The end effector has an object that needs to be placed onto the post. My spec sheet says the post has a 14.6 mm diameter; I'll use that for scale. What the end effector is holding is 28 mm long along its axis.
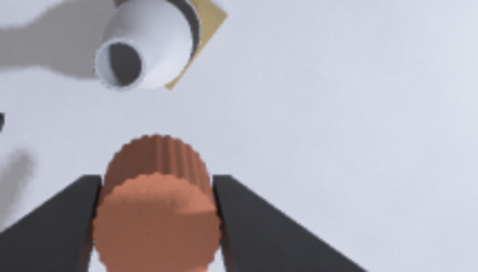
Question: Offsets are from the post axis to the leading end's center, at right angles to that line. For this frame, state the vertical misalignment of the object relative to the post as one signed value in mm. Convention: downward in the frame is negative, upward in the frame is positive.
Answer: -17 mm
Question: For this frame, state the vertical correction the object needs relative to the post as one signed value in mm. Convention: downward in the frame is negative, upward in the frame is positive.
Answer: +17 mm
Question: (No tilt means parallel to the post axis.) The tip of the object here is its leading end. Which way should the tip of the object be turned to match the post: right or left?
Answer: Right
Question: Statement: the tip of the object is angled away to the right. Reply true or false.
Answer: false
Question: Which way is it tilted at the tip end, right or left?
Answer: left
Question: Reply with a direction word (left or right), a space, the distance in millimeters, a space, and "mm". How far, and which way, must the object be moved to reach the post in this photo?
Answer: left 18 mm
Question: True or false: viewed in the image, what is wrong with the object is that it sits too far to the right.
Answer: True
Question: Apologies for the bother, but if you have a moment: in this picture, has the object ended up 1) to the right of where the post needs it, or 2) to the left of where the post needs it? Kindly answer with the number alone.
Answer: 1
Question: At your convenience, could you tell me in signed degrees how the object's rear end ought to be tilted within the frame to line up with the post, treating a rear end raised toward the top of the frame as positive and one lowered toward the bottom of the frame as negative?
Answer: -2°
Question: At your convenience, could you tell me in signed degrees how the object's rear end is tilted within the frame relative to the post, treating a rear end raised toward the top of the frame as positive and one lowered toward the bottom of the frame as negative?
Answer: +2°
